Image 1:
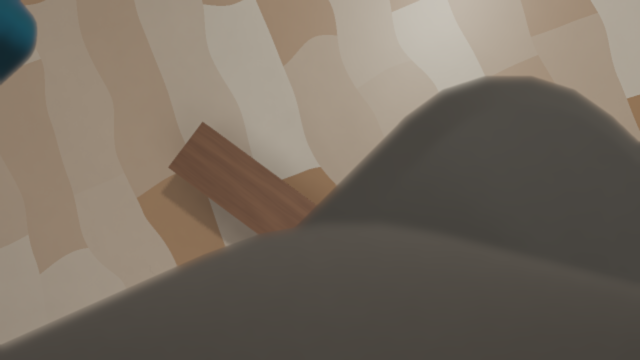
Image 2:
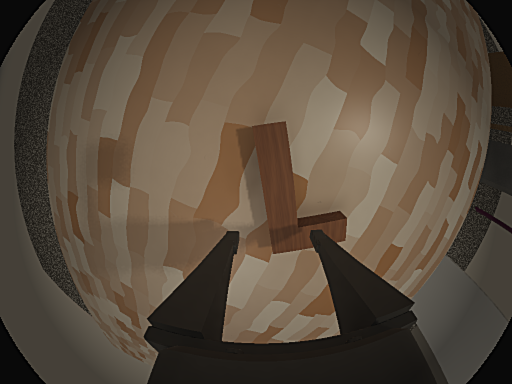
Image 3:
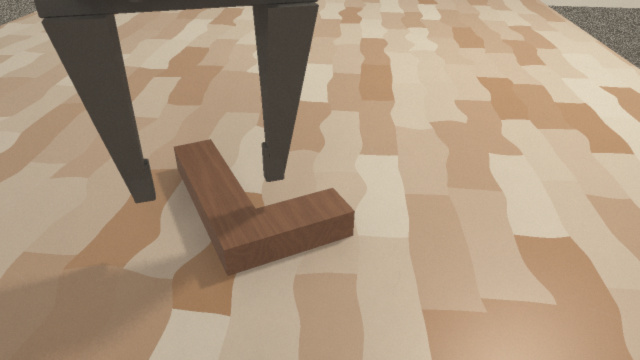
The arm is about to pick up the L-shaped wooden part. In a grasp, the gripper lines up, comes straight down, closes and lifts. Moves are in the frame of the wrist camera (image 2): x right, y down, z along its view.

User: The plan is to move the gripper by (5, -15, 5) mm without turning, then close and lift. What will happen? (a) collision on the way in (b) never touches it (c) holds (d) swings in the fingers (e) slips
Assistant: b

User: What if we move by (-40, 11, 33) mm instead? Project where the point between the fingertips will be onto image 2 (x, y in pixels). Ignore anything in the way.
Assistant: (226, 238)

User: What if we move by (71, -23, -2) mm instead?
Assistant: (365, 201)

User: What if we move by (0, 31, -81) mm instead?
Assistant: (294, 364)
